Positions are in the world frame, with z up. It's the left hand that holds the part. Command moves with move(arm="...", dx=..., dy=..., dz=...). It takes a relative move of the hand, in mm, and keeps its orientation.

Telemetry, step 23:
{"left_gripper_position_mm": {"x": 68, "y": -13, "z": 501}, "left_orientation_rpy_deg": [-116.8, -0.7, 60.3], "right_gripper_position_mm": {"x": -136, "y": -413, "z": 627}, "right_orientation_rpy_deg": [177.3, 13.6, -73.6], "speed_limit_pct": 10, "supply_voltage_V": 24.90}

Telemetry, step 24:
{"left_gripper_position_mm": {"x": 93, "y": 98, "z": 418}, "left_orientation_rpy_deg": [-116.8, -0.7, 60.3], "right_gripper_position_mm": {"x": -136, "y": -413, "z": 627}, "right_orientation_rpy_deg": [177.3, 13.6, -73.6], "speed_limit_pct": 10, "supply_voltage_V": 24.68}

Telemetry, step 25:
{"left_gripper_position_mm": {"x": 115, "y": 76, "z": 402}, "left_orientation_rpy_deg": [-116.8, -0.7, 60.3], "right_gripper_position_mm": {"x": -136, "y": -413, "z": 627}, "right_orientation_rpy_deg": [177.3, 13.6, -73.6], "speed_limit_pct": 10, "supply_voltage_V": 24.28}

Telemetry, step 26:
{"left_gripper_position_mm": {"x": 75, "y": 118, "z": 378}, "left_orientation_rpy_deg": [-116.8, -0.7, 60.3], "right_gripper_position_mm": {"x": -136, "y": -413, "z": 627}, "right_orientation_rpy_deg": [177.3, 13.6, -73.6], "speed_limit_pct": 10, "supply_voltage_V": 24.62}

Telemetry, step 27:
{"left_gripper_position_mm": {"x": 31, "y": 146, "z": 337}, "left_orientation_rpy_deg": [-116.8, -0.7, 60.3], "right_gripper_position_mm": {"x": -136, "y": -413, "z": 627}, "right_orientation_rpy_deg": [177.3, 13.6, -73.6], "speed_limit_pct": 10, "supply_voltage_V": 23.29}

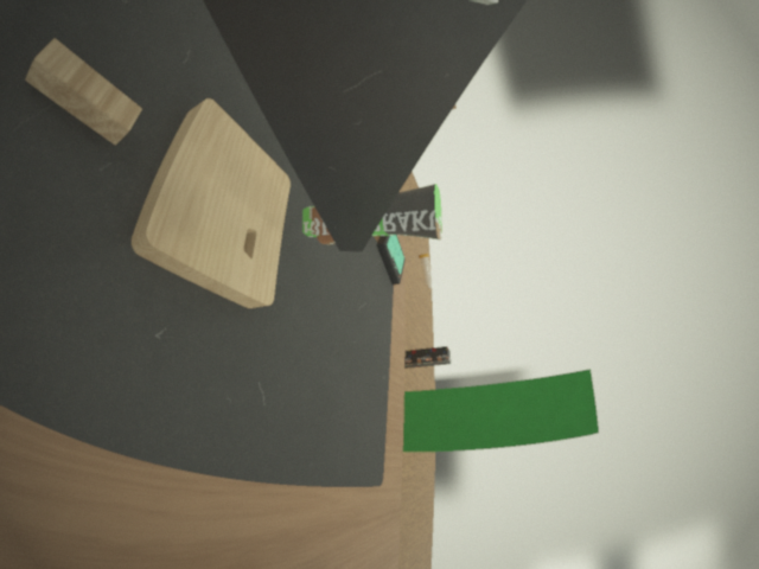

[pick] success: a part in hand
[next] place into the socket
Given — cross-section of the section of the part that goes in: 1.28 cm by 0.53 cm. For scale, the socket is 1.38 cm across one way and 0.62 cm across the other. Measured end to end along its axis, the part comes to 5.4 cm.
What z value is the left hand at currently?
337 mm

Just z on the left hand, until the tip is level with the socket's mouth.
move(arm="left", dx=0, dy=0, dz=-23)

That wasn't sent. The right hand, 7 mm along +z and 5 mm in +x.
move(arm="right", dx=5, dy=0, dz=7)
